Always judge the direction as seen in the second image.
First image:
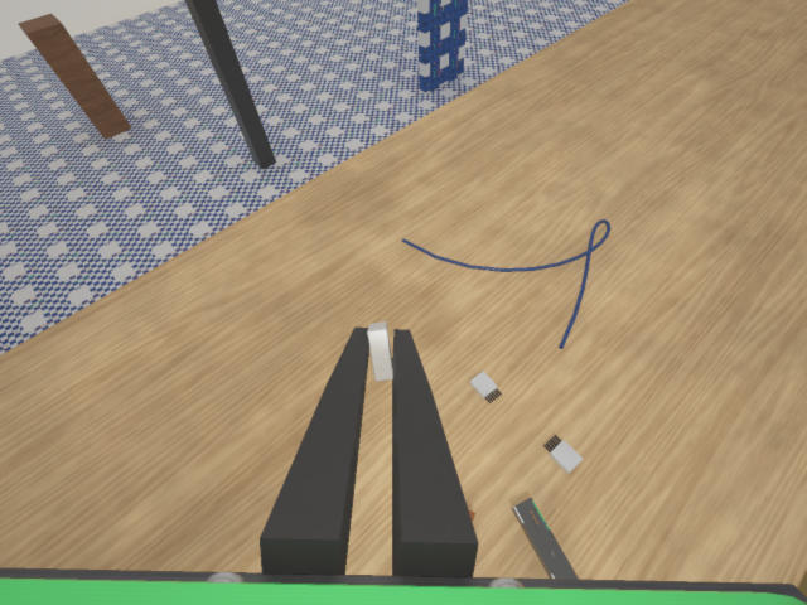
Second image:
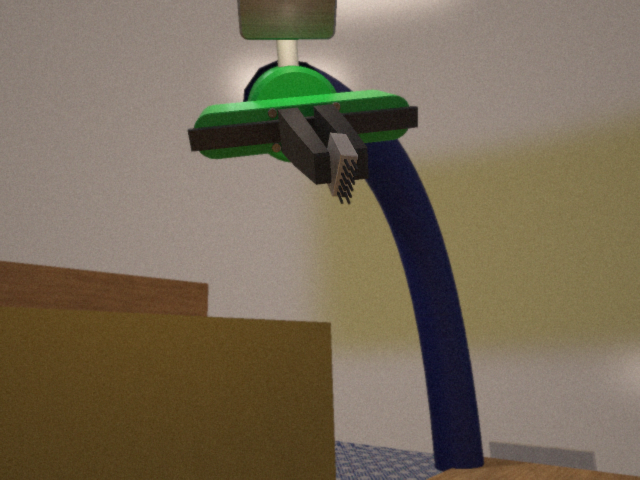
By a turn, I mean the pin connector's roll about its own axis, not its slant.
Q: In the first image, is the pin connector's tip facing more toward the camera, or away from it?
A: Away
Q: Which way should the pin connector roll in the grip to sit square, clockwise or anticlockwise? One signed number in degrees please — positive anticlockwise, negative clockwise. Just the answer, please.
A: +11.7
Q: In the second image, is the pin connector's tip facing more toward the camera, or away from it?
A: Toward
